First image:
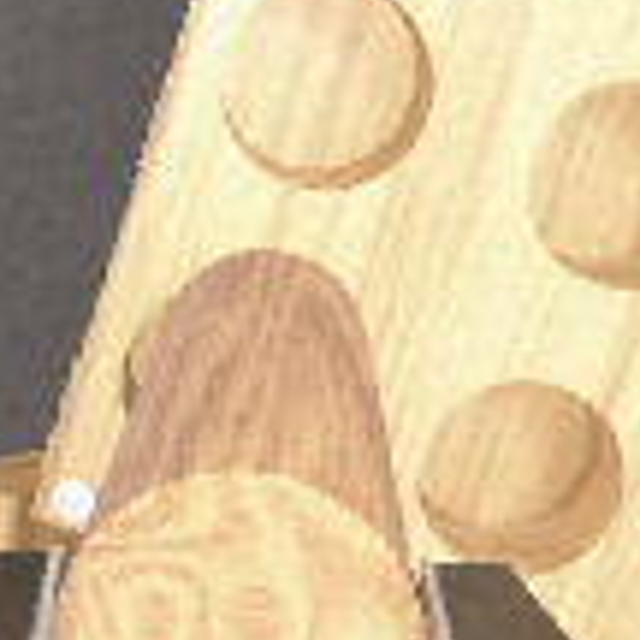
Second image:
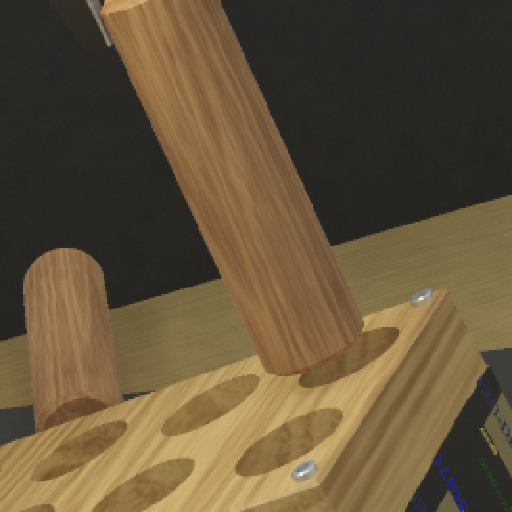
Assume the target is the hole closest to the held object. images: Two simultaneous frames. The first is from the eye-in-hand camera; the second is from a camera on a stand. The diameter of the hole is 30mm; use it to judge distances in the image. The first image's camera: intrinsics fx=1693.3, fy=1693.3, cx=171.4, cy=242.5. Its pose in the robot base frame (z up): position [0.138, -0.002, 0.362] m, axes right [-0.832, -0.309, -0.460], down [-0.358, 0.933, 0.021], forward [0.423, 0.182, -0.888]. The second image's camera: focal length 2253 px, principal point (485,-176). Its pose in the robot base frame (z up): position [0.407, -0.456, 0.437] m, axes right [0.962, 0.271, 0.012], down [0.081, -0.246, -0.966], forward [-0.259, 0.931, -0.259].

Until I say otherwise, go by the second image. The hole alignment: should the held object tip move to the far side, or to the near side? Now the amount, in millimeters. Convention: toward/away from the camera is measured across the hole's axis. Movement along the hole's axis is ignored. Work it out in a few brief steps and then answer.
The second image: tip at (317,351), hole at (349,356)
The first image: tip at (264,348), hole at (224,384)
Let g be the gap along the axis, d the offset away from the second image's camera, and s the offset to the right in the second image
s ≈ -6.9 mm
In the second image it looks 5.2 mm out along the axis: 0.96 g + 0.29 d = 5.2
In the first image it looks -4.8 mm out along the axis: 0.27 g + 0.95 d + 0.17 s = -4.8
Solving: g = 7.2 mm, d = -5.9 mm
=> far side, 5.9 mm
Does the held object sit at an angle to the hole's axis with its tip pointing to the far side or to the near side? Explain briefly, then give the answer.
If it were straight, the held object would be seen about 74° from end-on
It's seen about 72° from end-on
Its tail end leans 74 - 72 = 2° to the near side, so its tip points to the far side
=> far side
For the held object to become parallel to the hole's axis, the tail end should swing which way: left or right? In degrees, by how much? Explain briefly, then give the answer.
Tip at (317,351)
50 mm back along its center line: (240,183)
If it were straight, that would be at (232,185)
The difference has a component of 8.8 px right
At about 3.88 px/mm, that's 8.8 / 3.88 = 2.3 mm
Its tail end leans asin(2.3 / 50) = 3° that way, so its tip points left
=> left, 3°
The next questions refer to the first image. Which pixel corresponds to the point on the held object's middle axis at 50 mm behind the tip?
(255,449)
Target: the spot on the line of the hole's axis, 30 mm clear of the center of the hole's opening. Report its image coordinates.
(226,447)
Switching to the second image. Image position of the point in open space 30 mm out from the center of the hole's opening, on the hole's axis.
(299,258)
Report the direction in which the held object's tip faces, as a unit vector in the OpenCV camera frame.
[0.39, 0.91, 0.14]
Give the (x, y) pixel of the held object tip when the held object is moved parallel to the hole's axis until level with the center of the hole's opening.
(329,374)
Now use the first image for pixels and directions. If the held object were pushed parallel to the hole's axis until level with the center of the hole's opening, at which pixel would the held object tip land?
(262,336)
